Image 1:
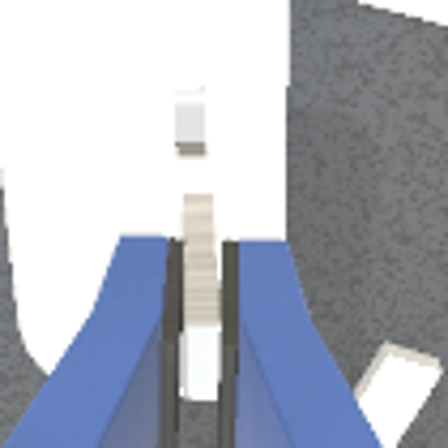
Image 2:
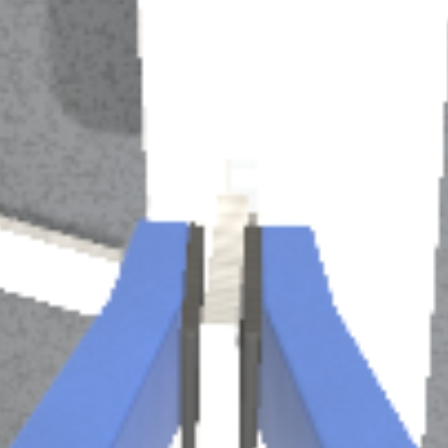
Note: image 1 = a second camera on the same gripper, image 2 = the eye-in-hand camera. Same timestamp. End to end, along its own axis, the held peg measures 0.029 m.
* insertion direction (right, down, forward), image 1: [-0.08, -0.43, 0.90]
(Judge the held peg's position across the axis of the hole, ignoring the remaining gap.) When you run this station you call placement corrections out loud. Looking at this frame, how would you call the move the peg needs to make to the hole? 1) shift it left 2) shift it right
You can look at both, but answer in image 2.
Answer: 2
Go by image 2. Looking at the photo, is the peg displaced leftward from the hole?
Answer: Yes
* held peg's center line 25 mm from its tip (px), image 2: [219, 342]
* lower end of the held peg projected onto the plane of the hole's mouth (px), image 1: [193, 157]
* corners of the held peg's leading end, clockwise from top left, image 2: [218, 192], [249, 194], [246, 265], [216, 263]
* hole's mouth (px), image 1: [190, 122]
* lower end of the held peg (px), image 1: [196, 228]
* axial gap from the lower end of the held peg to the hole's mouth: 19.4 mm
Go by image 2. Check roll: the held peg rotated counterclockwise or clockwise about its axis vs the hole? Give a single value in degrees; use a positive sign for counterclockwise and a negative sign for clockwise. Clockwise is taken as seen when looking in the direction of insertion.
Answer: -3
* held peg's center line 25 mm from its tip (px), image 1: [201, 341]
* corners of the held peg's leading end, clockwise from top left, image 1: [182, 193], [212, 193], [209, 262], [181, 261]
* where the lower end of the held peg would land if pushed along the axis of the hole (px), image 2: [240, 159]
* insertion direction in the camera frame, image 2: [0.01, -0.40, 0.92]
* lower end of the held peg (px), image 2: [232, 229]
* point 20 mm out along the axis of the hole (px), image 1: [193, 193]
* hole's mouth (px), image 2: [243, 194]
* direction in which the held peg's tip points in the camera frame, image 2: [0.01, -0.40, 0.92]
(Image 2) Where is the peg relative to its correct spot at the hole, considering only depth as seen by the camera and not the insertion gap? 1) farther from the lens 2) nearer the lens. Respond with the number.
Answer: 2
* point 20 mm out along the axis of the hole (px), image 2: [235, 269]
